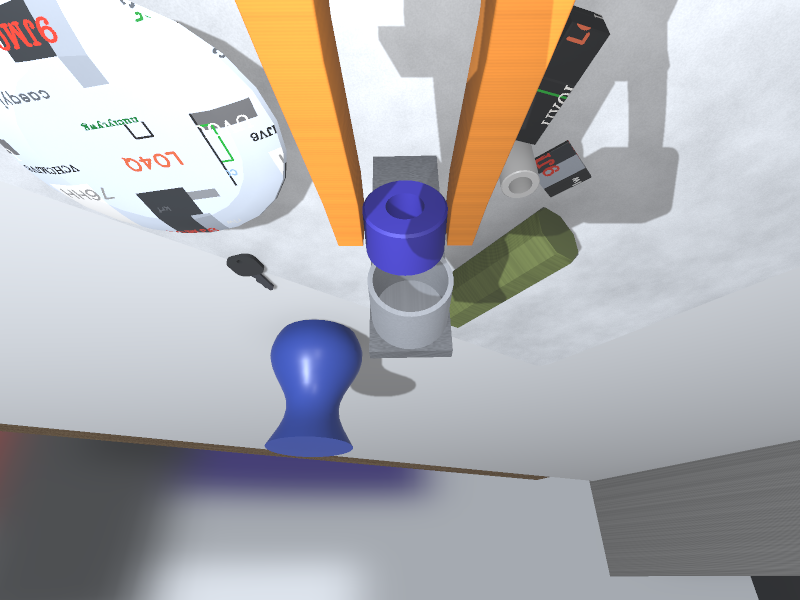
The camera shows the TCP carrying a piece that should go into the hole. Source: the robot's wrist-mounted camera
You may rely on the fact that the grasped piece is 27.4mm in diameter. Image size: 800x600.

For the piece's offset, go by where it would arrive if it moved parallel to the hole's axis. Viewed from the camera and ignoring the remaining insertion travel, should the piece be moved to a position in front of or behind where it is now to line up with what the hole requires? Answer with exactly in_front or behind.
in_front
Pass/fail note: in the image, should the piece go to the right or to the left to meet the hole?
To the right
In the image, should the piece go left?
No
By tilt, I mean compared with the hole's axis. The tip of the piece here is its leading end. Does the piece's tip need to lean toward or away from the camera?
It needs to lean away from the camera.
